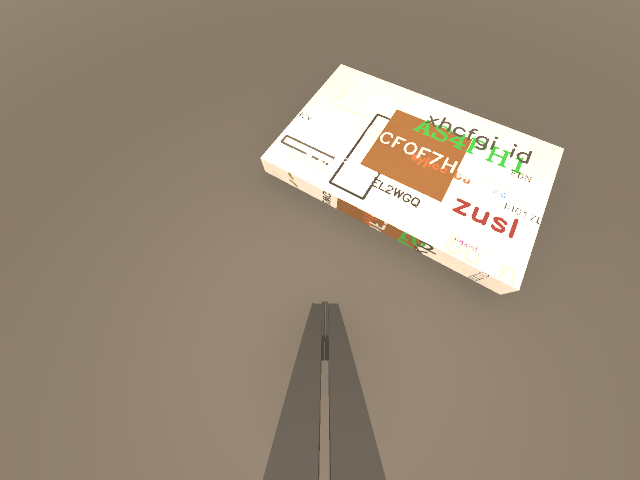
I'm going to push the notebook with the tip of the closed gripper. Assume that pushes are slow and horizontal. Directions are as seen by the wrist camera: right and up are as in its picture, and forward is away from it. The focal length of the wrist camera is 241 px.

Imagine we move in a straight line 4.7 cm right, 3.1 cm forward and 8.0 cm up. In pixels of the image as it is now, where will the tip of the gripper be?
(407, 154)

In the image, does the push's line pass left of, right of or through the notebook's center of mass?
Through it

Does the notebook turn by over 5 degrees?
No.
